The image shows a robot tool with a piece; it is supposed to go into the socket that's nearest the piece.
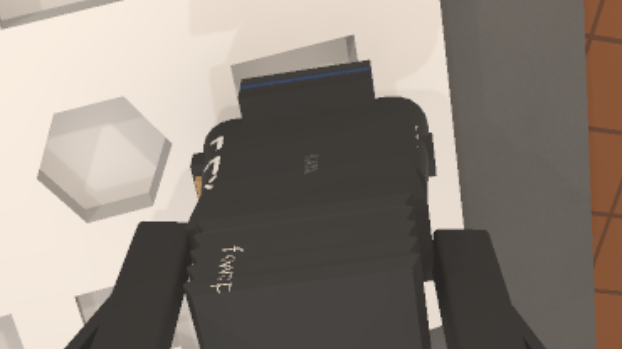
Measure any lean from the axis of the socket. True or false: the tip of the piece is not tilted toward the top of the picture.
False
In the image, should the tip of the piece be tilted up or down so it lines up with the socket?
down
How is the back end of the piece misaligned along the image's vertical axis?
Tilted down
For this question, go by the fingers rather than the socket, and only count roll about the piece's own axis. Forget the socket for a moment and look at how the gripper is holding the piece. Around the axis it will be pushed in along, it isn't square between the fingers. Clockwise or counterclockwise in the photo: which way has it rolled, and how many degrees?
counterclockwise, 10 degrees
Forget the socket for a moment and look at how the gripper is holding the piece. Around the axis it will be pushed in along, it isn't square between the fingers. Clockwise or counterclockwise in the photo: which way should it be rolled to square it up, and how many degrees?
clockwise, 10 degrees
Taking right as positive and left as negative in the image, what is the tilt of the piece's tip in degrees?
15°
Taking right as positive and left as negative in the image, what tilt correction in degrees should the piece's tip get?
-15°
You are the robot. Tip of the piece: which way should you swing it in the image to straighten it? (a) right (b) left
b
